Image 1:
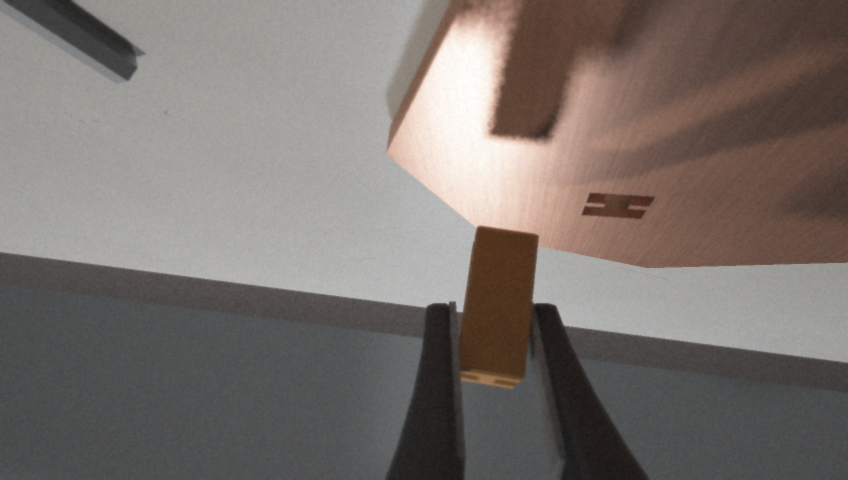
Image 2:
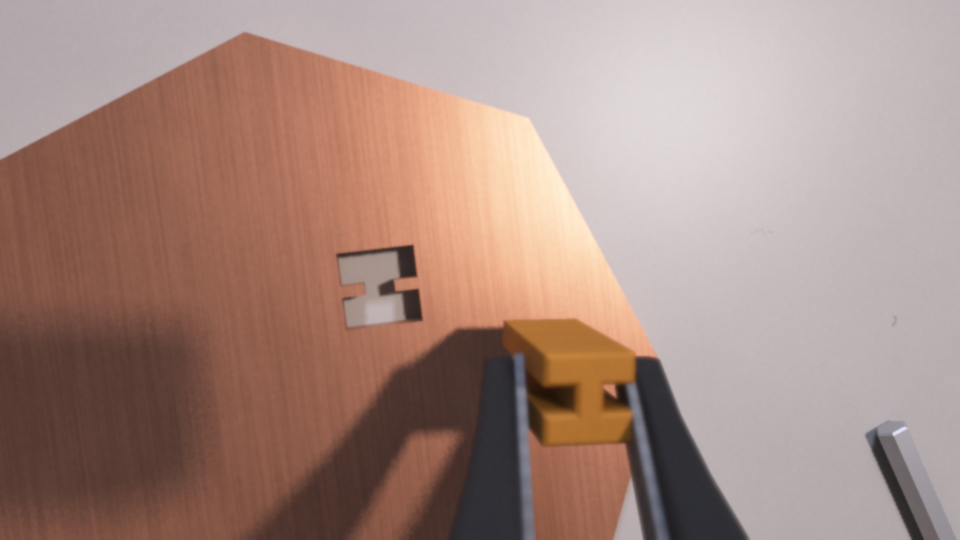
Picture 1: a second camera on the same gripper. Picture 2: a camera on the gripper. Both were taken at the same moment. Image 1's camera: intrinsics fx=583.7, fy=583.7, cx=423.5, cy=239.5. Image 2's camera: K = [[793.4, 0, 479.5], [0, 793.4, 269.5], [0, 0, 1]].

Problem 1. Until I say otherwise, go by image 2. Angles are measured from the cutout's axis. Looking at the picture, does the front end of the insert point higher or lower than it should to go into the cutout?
higher

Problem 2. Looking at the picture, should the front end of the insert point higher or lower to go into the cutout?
lower

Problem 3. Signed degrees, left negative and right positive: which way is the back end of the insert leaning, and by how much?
+3°

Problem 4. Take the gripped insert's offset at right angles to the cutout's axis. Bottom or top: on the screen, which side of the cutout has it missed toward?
bottom

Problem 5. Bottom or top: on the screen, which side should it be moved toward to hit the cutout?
top

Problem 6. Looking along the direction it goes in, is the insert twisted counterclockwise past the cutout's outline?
No.

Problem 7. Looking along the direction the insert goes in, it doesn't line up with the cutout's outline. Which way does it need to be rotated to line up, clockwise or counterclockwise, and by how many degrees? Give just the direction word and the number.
counterclockwise 7

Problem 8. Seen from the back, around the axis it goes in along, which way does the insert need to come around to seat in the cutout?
Counterclockwise

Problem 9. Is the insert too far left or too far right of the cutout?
right

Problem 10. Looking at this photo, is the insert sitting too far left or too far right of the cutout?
It's sitting too far right.
